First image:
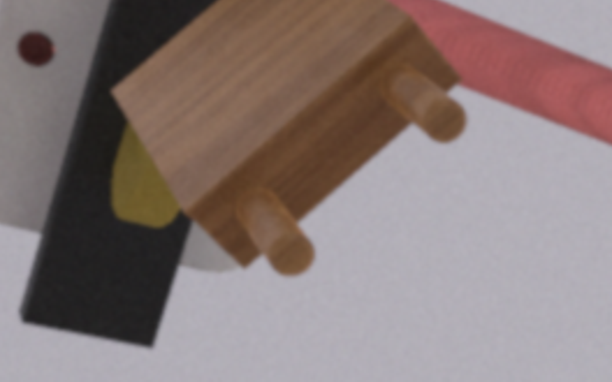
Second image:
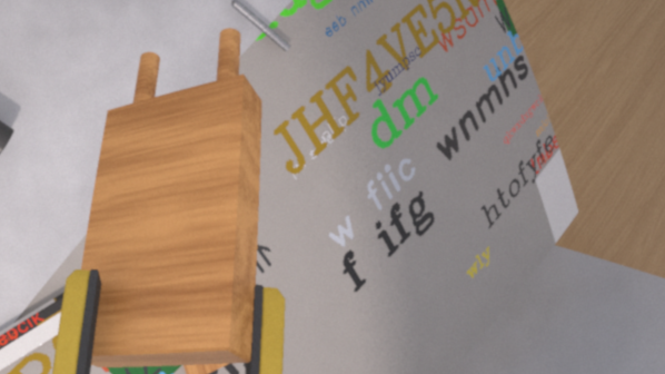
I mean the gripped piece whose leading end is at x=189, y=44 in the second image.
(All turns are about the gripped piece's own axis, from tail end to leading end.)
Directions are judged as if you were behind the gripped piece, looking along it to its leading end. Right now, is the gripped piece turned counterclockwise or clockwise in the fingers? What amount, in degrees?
31 degrees counterclockwise
